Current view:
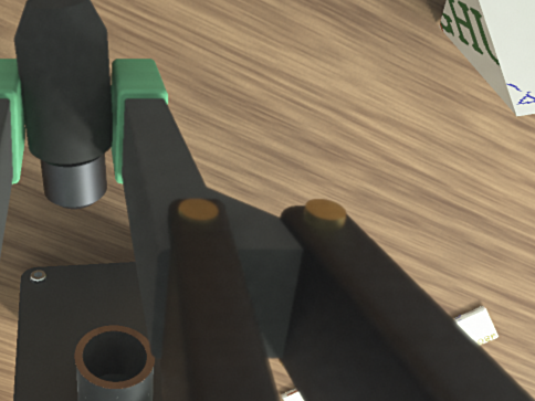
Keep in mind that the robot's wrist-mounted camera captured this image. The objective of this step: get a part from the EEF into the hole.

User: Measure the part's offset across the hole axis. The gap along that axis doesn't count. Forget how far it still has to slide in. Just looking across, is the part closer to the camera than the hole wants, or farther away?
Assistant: farther away

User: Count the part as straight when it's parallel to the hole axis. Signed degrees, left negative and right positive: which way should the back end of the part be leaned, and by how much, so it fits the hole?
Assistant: +2.6°

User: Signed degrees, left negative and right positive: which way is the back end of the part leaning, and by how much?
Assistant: -2.6°

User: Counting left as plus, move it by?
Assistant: -7.5 mm
